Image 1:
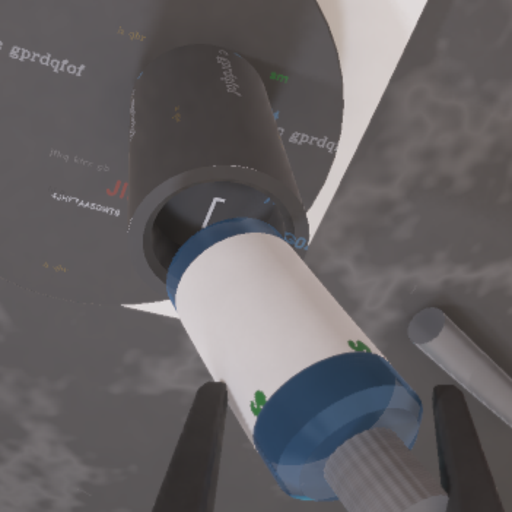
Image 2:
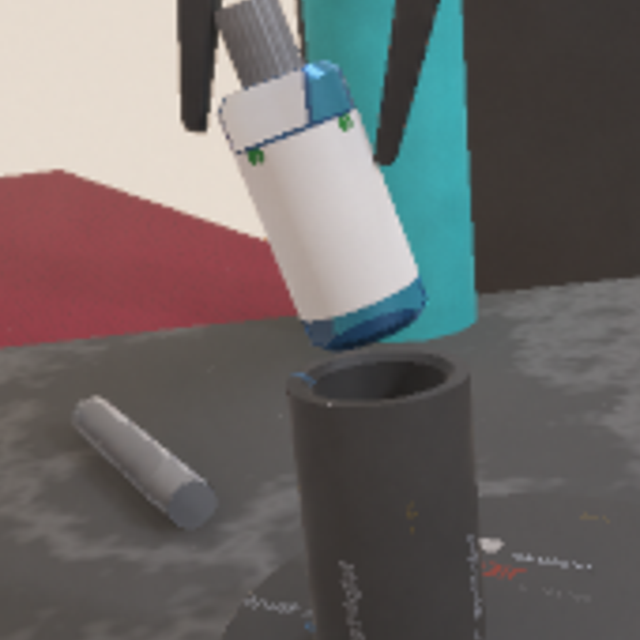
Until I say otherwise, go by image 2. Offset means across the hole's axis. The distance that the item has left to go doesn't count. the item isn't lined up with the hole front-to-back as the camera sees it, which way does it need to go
back, away from the camera
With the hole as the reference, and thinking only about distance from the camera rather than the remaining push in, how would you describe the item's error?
Closer to the camera than the target
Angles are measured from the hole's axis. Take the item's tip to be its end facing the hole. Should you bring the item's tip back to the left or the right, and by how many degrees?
The left, 16°
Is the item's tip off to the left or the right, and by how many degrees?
The right, 16°
